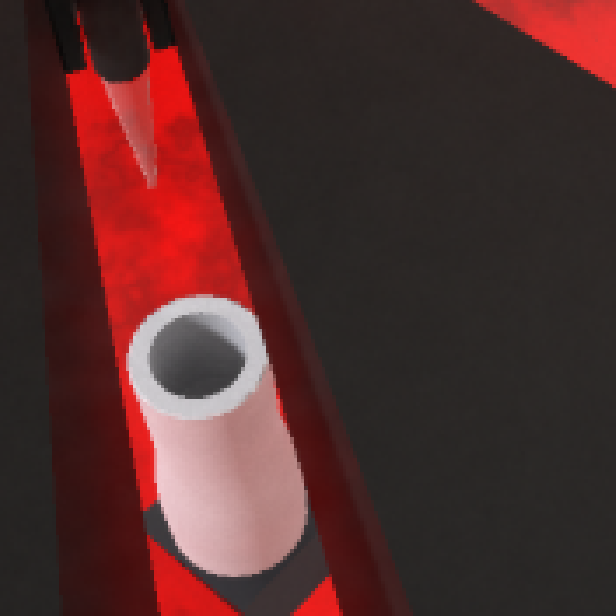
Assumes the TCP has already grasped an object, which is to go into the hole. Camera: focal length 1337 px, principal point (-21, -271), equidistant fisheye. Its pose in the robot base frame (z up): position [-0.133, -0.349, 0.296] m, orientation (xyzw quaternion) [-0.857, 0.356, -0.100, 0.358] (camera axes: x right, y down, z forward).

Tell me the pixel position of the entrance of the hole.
(198, 355)
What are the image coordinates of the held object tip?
(153, 184)
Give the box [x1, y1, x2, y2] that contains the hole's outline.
[149, 312, 247, 398]
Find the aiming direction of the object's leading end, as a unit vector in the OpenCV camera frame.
[0.24, 0.82, 0.52]
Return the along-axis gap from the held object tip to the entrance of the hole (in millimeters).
27.2 mm
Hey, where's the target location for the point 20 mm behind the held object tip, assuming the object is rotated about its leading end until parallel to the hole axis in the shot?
(129, 93)
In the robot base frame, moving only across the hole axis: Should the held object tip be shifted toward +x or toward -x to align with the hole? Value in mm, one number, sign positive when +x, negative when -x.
-6.8
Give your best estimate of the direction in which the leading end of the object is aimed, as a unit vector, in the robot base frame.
[-0.05, -0.28, -0.96]
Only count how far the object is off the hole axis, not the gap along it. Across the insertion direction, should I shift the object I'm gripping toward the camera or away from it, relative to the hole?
I should shift it toward the camera.
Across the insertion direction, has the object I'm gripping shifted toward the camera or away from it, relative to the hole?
It has shifted away from the camera.
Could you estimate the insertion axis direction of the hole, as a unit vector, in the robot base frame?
[0.00, -0.23, -0.97]
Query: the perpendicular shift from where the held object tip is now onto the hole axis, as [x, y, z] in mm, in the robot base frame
[-6.8, -9.7, 2.2]
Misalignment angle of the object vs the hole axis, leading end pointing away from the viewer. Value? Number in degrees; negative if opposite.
-4
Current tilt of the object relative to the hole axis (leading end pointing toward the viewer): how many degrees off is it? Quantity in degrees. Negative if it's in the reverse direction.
+4
